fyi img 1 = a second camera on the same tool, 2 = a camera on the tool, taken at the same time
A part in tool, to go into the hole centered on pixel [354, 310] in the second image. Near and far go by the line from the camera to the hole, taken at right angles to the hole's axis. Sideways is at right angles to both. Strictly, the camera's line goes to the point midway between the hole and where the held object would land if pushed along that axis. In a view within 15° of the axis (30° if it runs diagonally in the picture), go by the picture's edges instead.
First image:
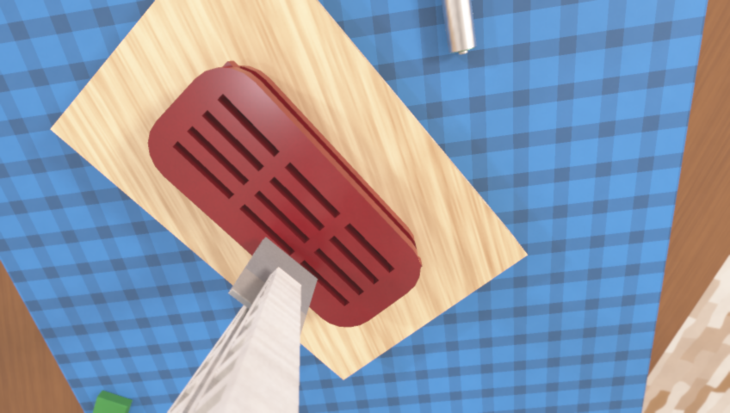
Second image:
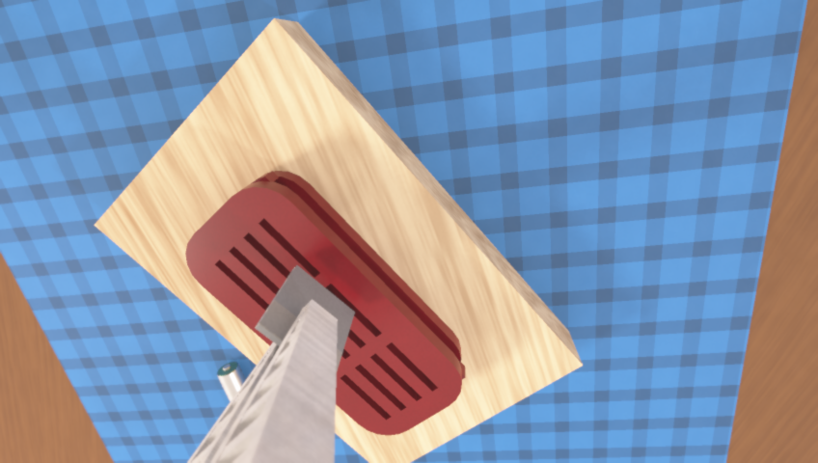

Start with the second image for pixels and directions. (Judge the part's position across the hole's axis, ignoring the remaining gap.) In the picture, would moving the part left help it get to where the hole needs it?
No
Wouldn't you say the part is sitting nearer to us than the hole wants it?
Yes
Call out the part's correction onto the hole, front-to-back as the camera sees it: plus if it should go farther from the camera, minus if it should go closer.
+5.5 mm
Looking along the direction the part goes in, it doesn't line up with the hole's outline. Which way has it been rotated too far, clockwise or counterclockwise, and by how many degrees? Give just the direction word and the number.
counterclockwise 5
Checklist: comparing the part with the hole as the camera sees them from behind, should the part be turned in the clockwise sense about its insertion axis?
Yes
